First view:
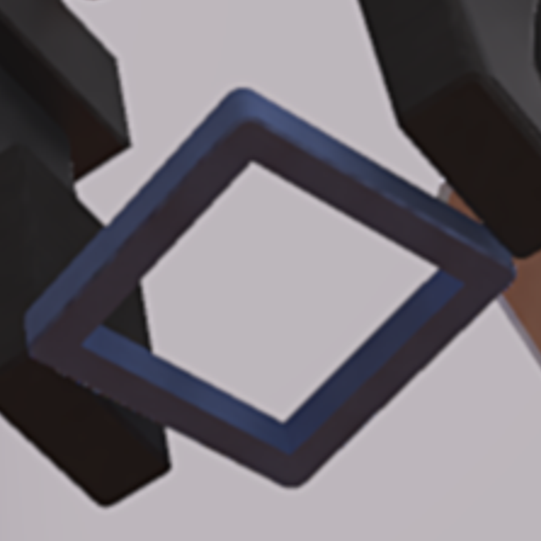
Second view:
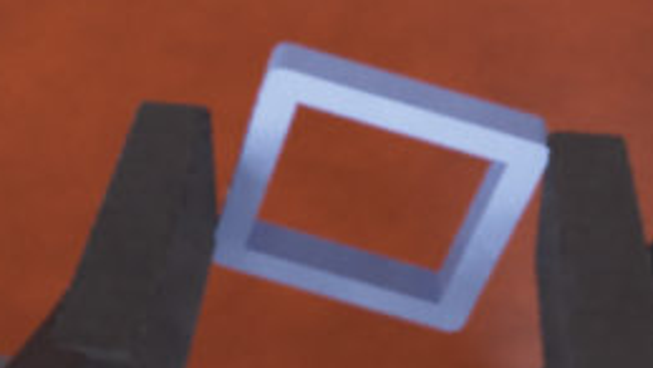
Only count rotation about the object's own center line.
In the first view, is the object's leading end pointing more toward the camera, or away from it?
Toward
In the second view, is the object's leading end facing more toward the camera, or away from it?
Away
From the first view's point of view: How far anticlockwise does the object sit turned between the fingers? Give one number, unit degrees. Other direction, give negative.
16
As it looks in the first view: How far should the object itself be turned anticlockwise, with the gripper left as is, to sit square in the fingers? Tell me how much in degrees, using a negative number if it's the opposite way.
-16
